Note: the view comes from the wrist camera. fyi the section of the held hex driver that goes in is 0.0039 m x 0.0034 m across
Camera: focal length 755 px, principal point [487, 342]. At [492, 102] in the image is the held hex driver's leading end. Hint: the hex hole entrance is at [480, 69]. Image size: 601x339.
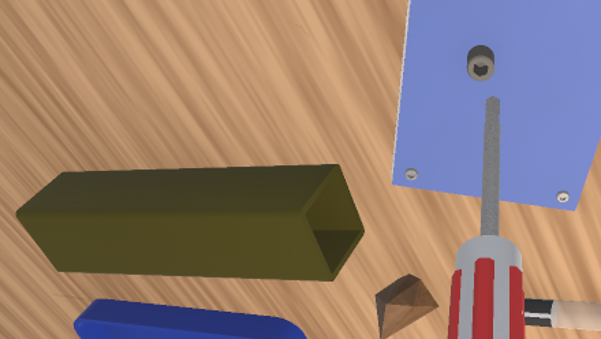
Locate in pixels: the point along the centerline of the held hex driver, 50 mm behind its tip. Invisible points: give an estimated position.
[489, 239]
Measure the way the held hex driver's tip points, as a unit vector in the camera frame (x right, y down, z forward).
[0.02, -0.77, 0.64]
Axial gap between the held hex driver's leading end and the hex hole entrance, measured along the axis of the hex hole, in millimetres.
16 mm
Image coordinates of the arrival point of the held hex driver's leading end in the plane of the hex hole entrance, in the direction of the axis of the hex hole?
[493, 67]
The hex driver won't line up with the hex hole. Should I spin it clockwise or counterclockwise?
Spin it 9° clockwise.
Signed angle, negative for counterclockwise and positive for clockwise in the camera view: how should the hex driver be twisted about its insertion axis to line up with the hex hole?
9°
